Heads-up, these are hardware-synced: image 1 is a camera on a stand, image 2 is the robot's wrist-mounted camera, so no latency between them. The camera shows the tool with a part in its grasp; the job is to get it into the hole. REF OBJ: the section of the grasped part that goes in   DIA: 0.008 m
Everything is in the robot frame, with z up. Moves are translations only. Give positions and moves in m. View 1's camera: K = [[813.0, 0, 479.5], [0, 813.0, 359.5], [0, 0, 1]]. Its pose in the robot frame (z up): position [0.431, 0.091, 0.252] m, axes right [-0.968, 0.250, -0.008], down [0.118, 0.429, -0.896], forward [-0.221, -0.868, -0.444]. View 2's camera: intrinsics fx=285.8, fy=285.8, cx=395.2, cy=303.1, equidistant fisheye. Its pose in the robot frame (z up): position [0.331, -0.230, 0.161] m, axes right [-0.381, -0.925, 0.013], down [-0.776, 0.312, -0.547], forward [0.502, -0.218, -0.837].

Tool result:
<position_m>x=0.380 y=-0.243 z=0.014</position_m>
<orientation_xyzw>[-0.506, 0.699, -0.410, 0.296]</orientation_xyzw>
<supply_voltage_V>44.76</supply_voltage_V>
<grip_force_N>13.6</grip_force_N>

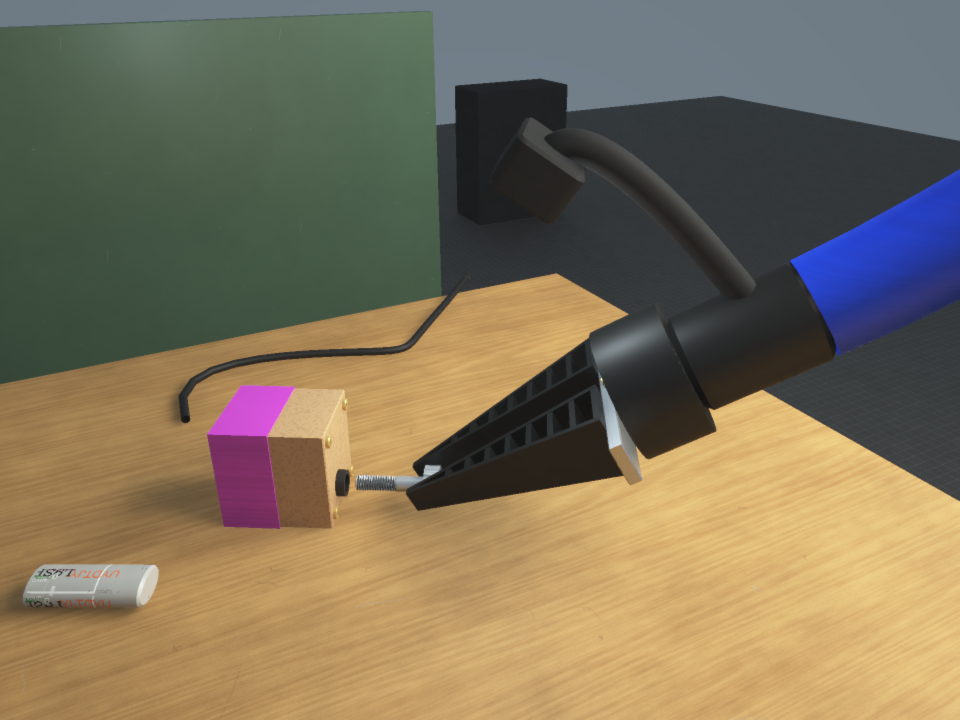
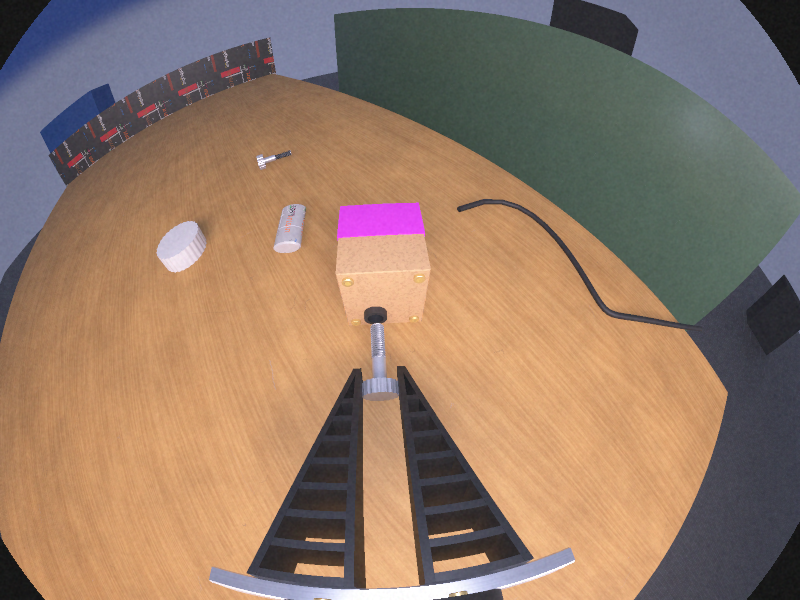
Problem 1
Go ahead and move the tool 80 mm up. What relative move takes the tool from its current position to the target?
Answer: x=0.000 y=0.000 z=0.080
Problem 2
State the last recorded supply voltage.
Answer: 44.76 V
